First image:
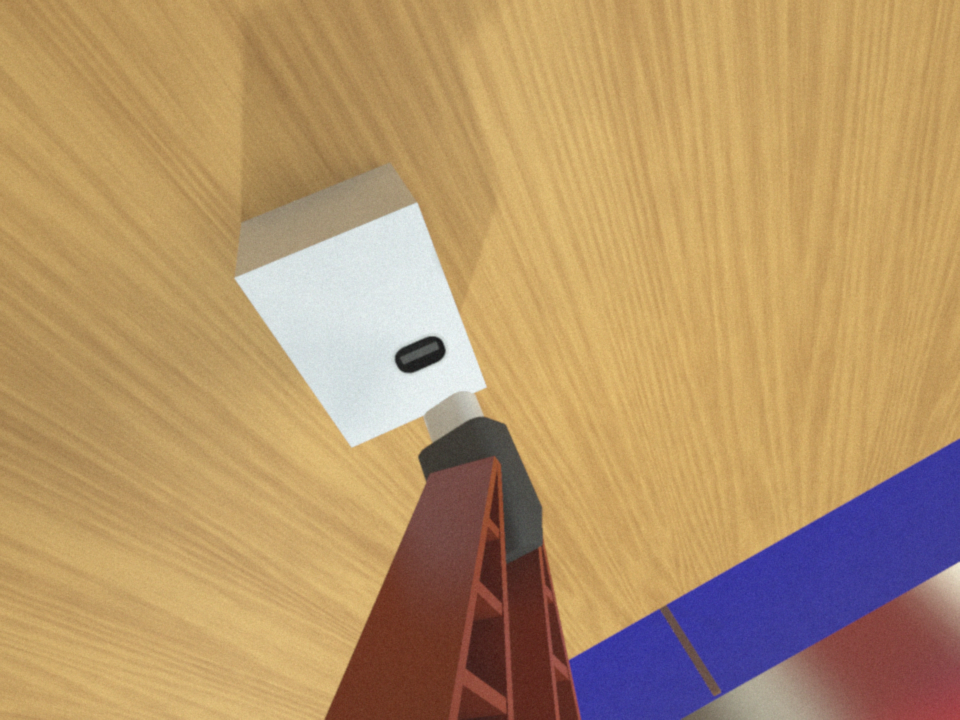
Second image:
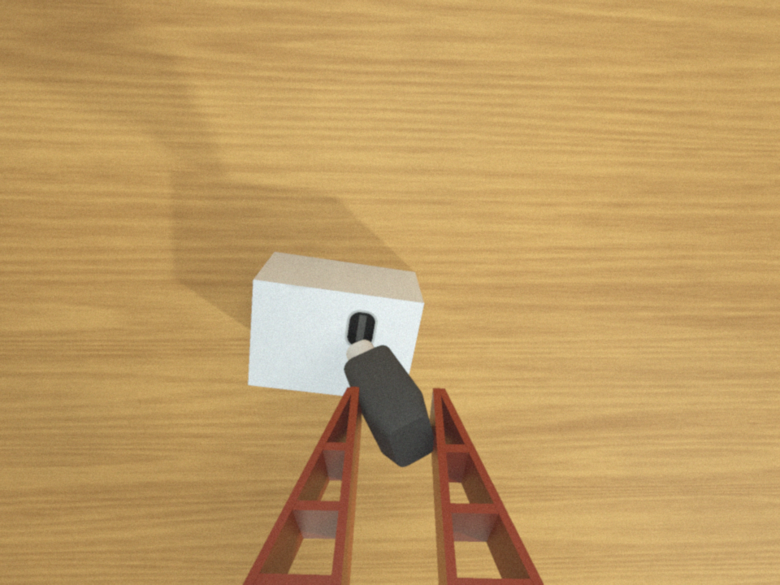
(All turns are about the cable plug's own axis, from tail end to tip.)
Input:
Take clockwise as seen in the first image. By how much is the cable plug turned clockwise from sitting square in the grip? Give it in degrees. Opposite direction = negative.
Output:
-13
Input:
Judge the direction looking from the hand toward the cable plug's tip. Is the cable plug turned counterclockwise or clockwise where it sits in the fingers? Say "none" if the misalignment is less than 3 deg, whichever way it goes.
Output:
Counterclockwise
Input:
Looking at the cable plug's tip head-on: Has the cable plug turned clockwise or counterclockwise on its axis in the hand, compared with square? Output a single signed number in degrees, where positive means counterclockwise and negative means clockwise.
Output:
-13
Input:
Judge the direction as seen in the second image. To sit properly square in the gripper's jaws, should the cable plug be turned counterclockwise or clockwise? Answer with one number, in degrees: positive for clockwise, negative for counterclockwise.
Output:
13
